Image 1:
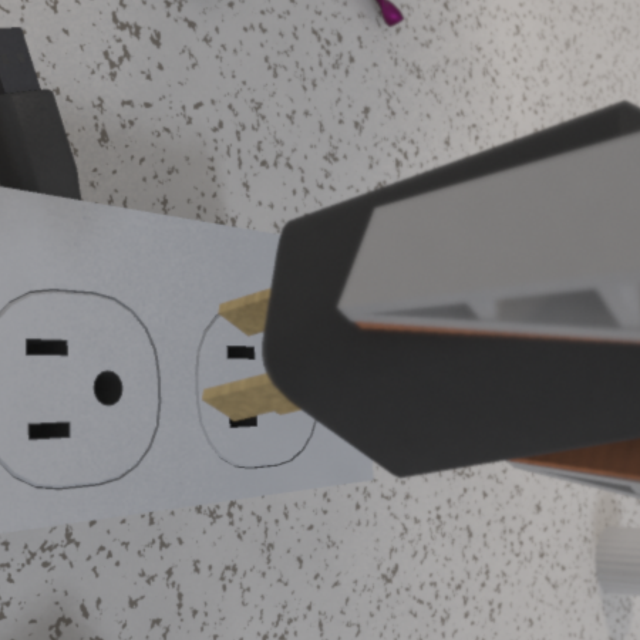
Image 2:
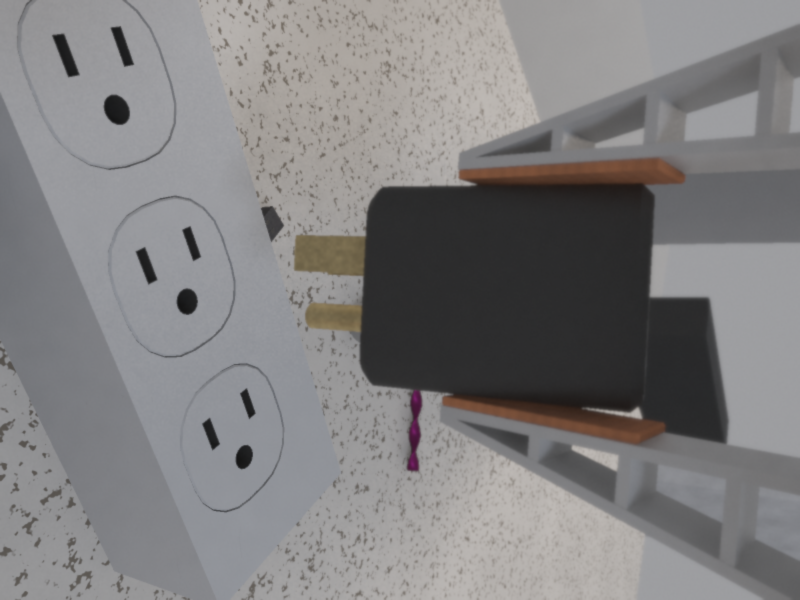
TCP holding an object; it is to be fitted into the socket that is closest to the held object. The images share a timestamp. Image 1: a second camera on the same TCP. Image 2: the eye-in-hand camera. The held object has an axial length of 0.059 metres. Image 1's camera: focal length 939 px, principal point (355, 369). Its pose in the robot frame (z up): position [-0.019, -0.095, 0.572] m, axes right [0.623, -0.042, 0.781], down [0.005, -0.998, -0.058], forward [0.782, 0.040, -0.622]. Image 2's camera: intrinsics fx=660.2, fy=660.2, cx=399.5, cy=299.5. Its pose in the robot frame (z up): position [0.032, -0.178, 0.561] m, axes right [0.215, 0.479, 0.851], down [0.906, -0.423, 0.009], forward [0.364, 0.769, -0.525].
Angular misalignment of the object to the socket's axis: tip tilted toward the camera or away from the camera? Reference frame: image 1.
toward

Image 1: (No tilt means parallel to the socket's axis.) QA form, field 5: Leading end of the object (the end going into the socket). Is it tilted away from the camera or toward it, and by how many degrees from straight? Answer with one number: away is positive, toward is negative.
-7°
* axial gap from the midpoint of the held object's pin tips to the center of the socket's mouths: 36 mm
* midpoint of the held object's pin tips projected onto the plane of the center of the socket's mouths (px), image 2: (179, 284)
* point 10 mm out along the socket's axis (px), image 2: (211, 276)
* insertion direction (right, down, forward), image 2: [-0.85, -0.01, 0.52]
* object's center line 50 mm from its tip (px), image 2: (591, 296)
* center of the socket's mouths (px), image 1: (77, 388)
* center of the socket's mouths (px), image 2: (178, 276)
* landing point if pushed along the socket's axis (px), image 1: (85, 391)
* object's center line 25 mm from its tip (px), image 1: (410, 338)
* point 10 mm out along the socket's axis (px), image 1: (117, 385)

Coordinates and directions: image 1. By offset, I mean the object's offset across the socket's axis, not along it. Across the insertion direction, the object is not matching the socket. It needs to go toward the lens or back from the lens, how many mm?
Toward the lens, 2 mm.
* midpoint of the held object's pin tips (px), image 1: (249, 379)
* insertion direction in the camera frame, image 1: [-0.78, 0.06, 0.62]
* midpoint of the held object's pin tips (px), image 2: (311, 283)

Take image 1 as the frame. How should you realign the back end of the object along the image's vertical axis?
Tilt it down

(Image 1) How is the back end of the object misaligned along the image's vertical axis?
Tilted up

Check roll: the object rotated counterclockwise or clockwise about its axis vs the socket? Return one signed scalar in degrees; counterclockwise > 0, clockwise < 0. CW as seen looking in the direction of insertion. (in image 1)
-26

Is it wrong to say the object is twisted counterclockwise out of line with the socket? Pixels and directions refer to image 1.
Yes

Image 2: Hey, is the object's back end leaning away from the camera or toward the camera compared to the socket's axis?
away
